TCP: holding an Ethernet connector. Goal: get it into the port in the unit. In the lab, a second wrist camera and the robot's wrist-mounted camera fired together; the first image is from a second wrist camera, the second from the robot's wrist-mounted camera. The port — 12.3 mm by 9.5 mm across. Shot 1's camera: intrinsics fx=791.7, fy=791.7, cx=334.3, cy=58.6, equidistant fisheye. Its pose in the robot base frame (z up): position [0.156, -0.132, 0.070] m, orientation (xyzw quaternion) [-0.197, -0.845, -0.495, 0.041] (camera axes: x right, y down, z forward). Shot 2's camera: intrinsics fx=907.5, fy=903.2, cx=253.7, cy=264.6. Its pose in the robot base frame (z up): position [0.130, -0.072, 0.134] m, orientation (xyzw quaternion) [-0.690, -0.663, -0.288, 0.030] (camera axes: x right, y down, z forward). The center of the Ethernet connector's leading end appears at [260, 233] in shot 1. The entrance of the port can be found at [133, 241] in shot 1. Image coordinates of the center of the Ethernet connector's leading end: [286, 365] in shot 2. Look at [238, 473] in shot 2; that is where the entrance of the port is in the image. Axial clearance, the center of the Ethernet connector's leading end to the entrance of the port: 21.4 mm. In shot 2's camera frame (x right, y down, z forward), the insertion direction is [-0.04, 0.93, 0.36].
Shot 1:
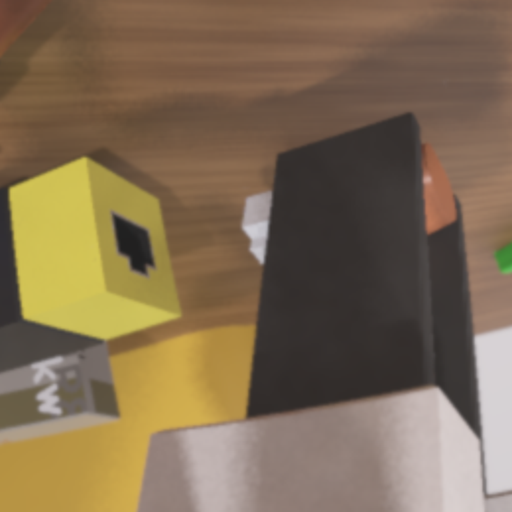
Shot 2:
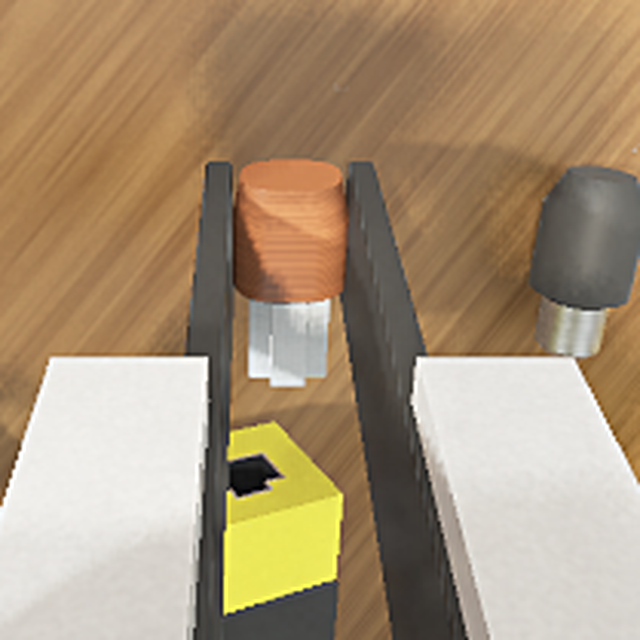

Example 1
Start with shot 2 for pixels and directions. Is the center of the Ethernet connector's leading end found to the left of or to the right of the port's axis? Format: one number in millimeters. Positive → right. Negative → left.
7.0
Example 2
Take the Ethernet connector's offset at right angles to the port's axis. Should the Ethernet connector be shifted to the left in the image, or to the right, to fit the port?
It should be shifted to the left.
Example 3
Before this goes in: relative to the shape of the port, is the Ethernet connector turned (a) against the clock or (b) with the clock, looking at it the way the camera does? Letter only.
b
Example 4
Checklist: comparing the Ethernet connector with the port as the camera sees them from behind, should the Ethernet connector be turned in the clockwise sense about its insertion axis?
No
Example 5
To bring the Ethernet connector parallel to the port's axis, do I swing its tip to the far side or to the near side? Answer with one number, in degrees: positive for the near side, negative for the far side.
9
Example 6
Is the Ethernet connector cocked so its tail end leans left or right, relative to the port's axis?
left
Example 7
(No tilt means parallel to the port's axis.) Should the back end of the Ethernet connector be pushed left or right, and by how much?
Right, 2°
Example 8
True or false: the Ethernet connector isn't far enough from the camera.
True
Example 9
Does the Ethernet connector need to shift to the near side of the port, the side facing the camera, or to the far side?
far
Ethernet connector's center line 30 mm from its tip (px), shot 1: [425, 186]
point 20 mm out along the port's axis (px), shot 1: [234, 204]
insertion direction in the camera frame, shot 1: [-0.92, 0.38, 0.13]
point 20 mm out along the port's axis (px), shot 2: [242, 366]
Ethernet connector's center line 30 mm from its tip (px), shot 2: [290, 192]
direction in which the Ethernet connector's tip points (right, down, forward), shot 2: [0.00, 0.86, 0.50]
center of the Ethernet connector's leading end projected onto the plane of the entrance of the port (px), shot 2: [280, 480]
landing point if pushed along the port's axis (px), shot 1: [153, 271]
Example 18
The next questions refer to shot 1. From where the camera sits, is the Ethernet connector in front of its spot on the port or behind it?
behind
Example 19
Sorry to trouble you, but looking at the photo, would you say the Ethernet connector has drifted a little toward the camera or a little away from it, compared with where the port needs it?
away
